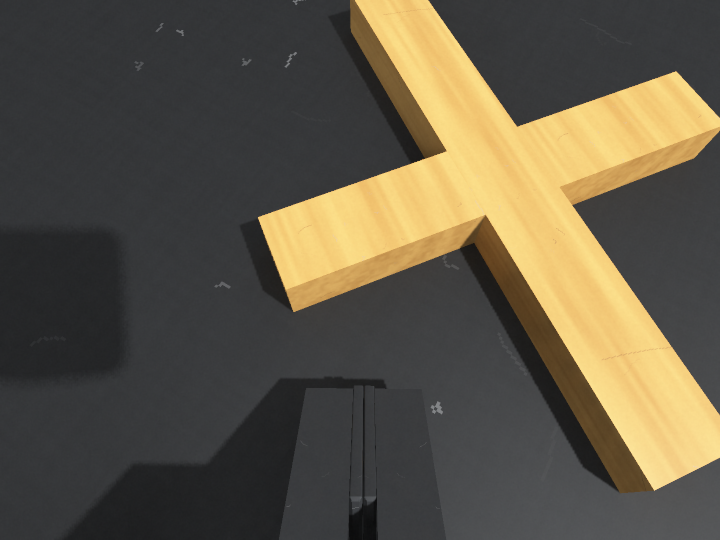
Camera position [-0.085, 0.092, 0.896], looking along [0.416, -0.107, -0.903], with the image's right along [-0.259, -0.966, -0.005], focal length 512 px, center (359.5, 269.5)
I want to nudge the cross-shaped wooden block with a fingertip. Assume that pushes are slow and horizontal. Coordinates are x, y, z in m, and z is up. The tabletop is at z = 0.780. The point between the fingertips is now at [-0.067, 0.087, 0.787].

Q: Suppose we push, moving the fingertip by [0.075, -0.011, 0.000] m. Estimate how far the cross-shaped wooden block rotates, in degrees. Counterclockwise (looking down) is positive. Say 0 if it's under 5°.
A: -38

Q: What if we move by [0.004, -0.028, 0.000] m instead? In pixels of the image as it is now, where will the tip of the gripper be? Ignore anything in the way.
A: [482, 358]
